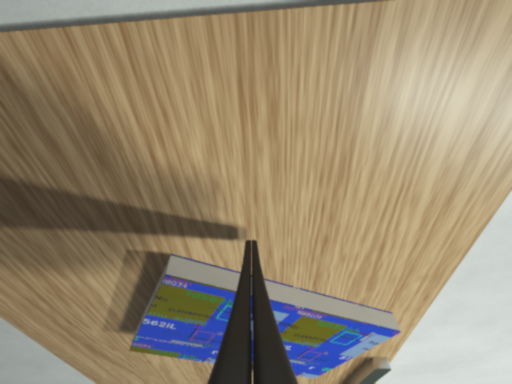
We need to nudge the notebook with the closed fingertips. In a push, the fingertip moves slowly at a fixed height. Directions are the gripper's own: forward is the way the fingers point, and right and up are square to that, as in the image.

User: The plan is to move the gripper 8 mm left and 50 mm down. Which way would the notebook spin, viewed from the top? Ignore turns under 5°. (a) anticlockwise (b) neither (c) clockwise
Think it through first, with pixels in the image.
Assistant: The push goes from (251, 245) to (237, 306).
In the image, it goes mostly down.
The center of mass is at (260, 331).
The push's line passes left of the center of mass.
Pushing down, left of the center of mass, turns it counterclockwise.
Answer: a

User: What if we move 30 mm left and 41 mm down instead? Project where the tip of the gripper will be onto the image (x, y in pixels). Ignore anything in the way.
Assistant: (193, 298)
